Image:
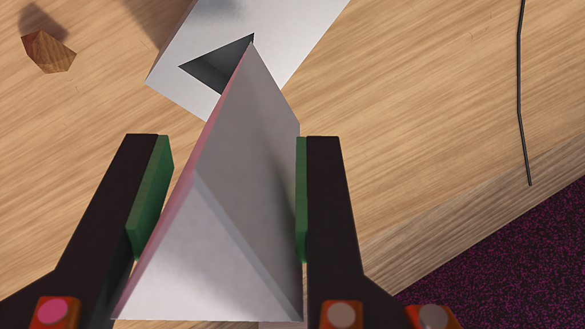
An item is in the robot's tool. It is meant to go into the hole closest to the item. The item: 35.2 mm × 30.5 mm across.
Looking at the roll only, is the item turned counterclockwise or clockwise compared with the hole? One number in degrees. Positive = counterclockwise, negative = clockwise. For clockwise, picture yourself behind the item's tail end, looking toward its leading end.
37
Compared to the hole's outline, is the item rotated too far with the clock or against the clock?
against
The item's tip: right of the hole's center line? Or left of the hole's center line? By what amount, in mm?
right, 10 mm
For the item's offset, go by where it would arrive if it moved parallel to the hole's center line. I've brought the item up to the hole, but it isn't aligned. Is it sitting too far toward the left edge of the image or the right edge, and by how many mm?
The right edge, 10 mm
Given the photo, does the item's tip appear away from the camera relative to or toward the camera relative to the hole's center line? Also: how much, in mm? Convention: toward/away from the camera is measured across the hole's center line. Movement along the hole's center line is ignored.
toward, 3 mm
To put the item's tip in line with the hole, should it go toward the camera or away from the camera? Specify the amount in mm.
away, 3 mm
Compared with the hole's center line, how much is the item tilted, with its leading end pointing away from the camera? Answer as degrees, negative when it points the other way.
3
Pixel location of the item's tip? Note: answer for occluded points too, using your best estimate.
(252, 95)
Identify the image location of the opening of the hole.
(226, 71)
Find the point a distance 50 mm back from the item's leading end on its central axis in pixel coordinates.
(237, 148)
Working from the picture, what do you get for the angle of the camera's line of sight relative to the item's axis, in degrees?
17°
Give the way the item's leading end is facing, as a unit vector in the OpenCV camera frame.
[0.01, -0.42, 0.91]
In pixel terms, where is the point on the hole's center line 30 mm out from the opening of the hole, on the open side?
(225, 94)
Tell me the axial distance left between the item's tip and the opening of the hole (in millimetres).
41 mm
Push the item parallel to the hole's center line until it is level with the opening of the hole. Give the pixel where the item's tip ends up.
(249, 64)
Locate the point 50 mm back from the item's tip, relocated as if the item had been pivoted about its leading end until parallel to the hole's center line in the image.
(259, 158)
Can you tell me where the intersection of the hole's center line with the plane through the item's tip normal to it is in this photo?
(225, 104)
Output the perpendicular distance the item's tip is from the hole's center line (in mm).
11 mm
